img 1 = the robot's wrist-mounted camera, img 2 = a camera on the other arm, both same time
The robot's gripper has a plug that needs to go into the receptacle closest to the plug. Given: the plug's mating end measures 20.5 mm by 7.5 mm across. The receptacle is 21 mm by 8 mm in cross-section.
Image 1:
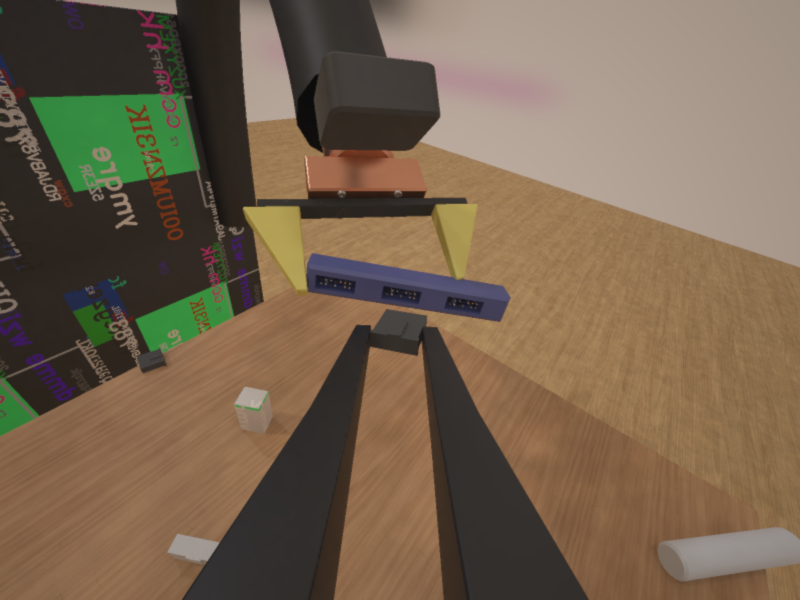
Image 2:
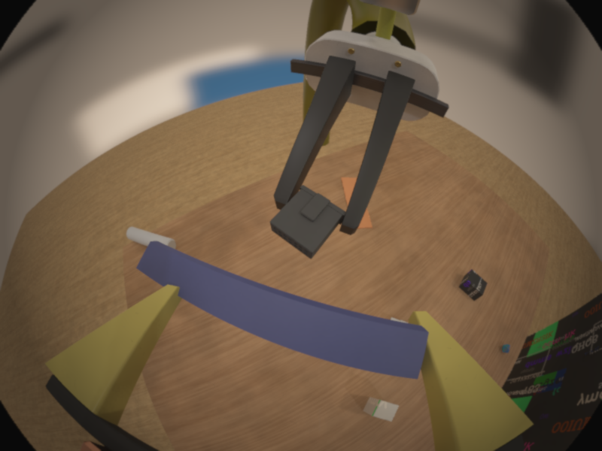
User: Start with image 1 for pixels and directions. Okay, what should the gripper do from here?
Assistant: Swing the plug's tail end 18° right and 3° farther from the camera, pivoting on its leading end. Turn it 10° clockwise, as seen from its tail end. Move the plug 1 mm left and 2 mm closer to the camera. Then slide it straight in.

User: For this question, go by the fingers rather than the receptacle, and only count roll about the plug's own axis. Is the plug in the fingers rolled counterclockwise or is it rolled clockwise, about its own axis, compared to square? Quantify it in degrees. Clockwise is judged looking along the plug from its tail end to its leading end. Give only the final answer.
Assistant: 0°
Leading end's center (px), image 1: (406, 318)
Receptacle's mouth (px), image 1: (401, 295)
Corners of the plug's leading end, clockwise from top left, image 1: (386, 308), (427, 315), (426, 328), (386, 321)
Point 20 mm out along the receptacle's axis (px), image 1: (403, 315)
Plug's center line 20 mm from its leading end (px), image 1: (394, 341)
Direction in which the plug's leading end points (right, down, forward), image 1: [0.28, -0.46, 0.84]
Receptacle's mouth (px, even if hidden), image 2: (273, 291)
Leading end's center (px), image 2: (290, 241)
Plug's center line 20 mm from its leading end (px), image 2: (320, 206)
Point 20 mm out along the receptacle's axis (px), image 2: (293, 242)
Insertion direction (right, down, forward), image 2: [-0.33, 0.83, -0.46]
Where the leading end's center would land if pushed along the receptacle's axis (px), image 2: (270, 290)
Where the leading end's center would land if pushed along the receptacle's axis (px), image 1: (404, 297)

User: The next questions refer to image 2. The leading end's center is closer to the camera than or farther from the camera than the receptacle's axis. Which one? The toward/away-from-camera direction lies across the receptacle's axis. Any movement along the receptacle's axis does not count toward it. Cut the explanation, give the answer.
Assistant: Farther

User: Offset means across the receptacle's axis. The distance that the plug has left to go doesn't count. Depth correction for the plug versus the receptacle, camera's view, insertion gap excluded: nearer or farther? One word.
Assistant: nearer
